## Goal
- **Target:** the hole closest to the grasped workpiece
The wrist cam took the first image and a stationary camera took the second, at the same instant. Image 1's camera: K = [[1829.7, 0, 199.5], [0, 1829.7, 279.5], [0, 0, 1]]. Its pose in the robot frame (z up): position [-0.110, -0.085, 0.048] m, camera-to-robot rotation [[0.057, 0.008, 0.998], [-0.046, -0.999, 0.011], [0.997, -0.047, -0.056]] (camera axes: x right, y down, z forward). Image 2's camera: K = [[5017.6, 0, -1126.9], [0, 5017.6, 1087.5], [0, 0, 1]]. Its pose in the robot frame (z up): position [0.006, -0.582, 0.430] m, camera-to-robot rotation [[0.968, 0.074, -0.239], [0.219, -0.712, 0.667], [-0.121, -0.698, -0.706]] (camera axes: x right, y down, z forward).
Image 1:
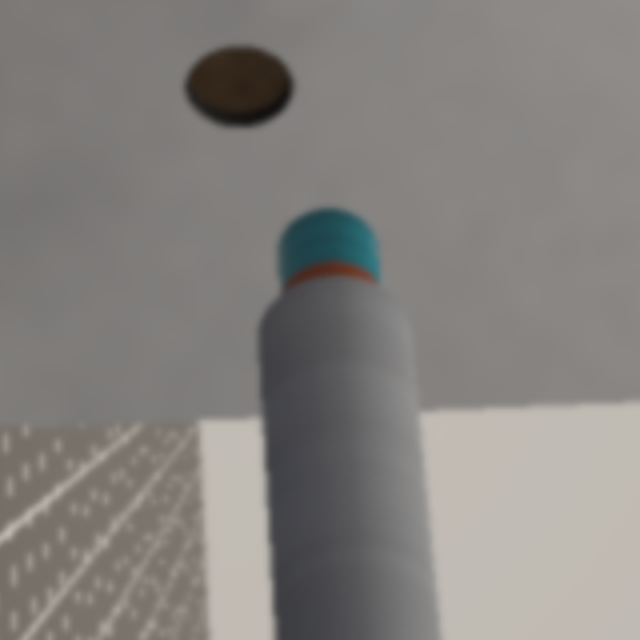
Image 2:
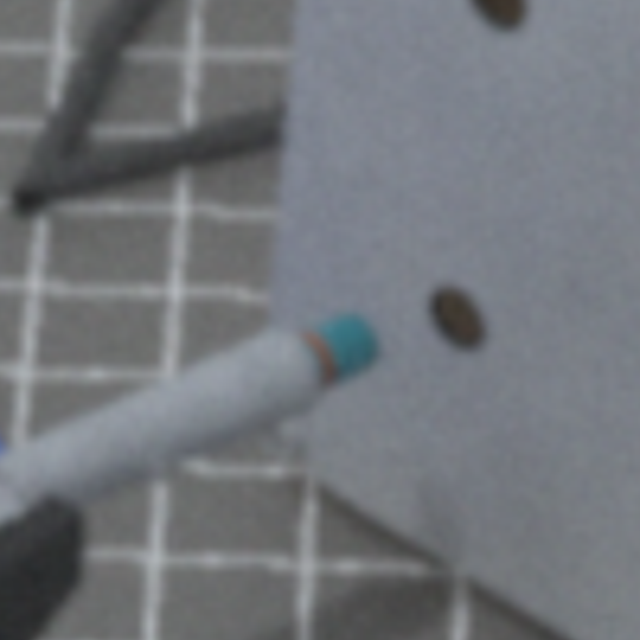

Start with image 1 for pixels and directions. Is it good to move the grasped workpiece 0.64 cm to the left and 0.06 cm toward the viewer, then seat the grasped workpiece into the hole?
No. Tilt the grasped workpiece's back end 8° away from the viewer, pivoting on its tip. Then make that move, and push it straight in.
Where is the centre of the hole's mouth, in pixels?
(239, 88)
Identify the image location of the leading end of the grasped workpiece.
(327, 245)
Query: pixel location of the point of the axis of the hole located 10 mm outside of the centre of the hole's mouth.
(240, 172)
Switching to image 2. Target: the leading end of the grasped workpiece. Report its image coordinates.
(360, 341)
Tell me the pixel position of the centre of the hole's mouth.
(457, 318)
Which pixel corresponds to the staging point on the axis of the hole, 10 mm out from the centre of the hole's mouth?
(398, 354)
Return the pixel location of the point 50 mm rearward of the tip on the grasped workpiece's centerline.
(11, 493)
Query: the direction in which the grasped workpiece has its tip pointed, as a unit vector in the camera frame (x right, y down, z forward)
[0.89, -0.39, 0.25]
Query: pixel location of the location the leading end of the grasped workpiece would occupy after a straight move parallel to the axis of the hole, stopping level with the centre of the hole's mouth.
(466, 278)
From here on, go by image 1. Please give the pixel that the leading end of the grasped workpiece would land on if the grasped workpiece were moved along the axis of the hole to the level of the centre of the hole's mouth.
(318, 89)
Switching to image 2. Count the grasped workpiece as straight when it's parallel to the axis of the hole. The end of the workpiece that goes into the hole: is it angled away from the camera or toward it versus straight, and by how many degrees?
Toward the camera, 5°
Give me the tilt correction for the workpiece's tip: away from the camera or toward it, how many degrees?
Away from the camera, 5°
